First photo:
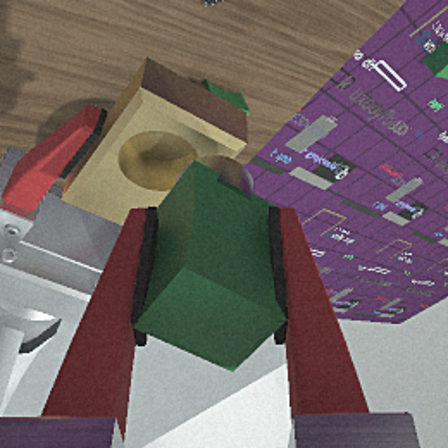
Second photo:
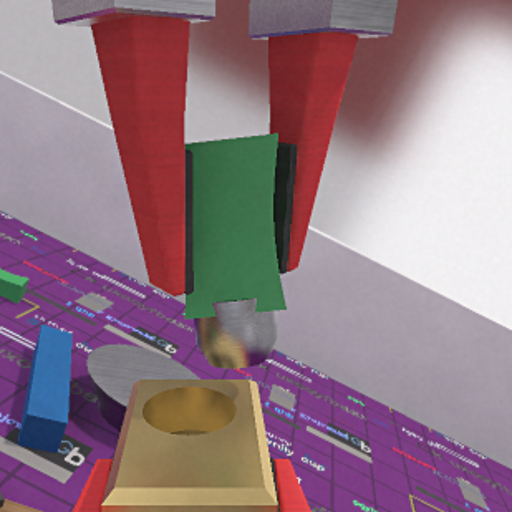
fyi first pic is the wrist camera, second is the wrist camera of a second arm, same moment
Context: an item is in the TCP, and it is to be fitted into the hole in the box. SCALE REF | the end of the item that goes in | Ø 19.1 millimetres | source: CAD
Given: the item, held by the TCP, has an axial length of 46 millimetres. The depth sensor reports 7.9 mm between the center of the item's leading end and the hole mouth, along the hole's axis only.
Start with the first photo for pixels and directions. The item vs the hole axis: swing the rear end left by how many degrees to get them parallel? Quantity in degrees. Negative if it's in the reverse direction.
-1
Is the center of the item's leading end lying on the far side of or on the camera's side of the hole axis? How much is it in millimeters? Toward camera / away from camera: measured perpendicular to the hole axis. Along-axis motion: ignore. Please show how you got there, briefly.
The first photo: tip at [215, 177], hole at [158, 162]
The second photo: tip at [238, 359], hole at [189, 409]
Let g be the gap along the axis, d the offset away from the first photo's camera, and s the offset to the right in the first photo
s ≈ 14.7 mm
In the first photo it looks 2.0 mm out along the axis: 0.68 g + 0.73 d - 0.05 s = 2.0
In the second photo it looks 11.6 mm out along the axis: 0.86 g - 0.46 d + 0.22 s = 11.6
Solving: g = 7.8 mm, d = -3.5 mm
Answer: 3.5 mm to the camera's side
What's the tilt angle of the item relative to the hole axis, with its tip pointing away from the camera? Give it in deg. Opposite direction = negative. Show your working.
Tip at [215, 177]
30 mm back along its center line: [212, 260]
If it were straight, that would be at [212, 277]
The difference has a component of 15.8 px towards the camera
At about 3.01 px/mm, that's 15.8 / 3.01 = 5.2 mm
Its rear end leans asin(5.2 / 30) = 10° that way, so its tip points away from the camera
Answer: 10
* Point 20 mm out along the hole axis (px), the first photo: [150, 219]
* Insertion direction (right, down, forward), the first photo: [-0.02, -0.64, 0.77]
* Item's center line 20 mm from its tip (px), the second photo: [231, 273]
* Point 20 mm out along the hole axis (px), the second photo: [187, 327]
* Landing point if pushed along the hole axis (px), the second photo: [237, 388]
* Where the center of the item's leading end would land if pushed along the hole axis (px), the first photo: [215, 157]
